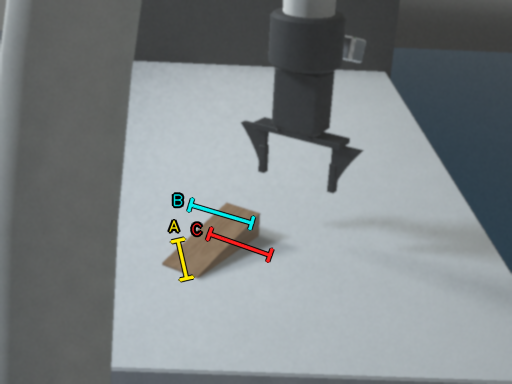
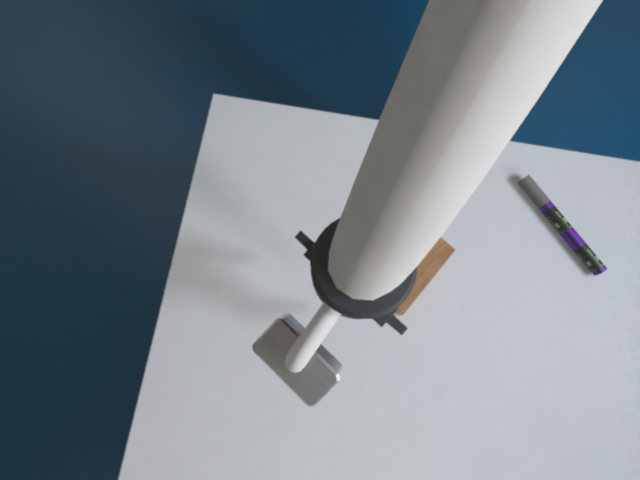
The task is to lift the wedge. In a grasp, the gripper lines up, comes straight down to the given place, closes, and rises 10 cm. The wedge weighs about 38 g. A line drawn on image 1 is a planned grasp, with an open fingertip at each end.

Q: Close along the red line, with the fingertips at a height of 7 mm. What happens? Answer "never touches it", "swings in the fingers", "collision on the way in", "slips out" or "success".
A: collision on the way in
